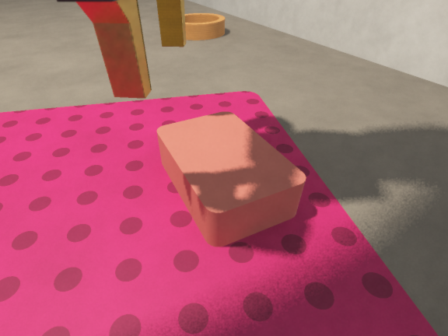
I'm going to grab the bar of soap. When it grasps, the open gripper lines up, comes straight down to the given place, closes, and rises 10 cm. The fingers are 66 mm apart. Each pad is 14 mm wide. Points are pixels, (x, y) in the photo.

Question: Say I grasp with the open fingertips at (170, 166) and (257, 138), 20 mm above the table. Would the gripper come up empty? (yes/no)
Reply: no
